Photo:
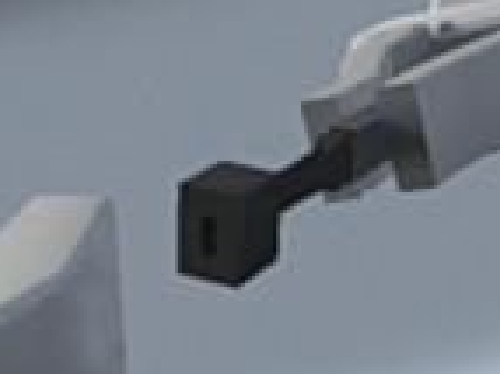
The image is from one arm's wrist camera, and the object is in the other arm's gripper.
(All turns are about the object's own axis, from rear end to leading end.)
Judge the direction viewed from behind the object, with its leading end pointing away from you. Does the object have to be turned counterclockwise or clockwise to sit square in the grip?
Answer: clockwise

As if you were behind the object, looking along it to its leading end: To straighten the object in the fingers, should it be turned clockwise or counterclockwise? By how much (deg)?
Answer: clockwise, 20 degrees

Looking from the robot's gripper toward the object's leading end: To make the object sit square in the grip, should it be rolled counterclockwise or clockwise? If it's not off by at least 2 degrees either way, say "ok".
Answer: clockwise

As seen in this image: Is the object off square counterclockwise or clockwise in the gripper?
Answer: clockwise
